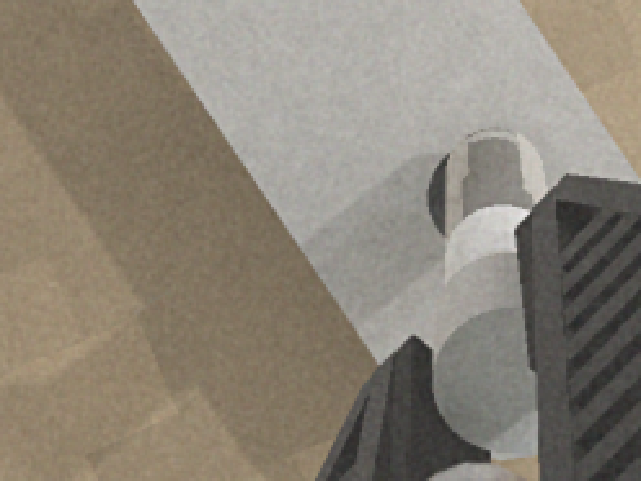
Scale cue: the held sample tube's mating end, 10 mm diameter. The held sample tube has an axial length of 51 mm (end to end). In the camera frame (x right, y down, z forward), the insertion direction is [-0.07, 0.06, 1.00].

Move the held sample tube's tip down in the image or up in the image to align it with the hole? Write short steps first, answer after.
Tip at [494, 172], hole at [484, 197]
Gap along the axis ≈ 5.5 mm
Pushed straight in, it lands at [492, 173]
Its miss has a component of 23.5 px up in the image
Scale that way ≈ 9.58 px/mm
Offset = 23.5 / 9.58 = 2.5 mm
So: down
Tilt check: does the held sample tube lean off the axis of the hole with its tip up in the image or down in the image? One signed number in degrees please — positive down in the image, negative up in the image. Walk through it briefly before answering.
Tip at [494, 172]
50 mm back along its center line: [511, 377]
If it were straight, that would be at [516, 151]
The difference has a component of 226.2 px down in the image
At about 13.39 px/mm, that's 226.2 / 13.39 = 16.9 mm
Its back end leans asin(16.9 / 50) = 20° that way, so its tip points up in the image
So: -20
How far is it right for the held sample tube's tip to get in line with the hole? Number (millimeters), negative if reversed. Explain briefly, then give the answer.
Tip at [494, 172], hole at [484, 197]
Gap along the axis ≈ 5.5 mm
Pushed straight in, it lands at [492, 173]
Its miss has a component of 8.4 px right
Scale that way ≈ 9.57 px/mm
Offset = 8.4 / 9.57 = 0.9 mm
So: -0.9
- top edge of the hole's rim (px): [484, 140]
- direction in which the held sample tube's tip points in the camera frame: [-0.07, -0.28, 0.96]
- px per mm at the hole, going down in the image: 9.6
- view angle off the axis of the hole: 2 degrees
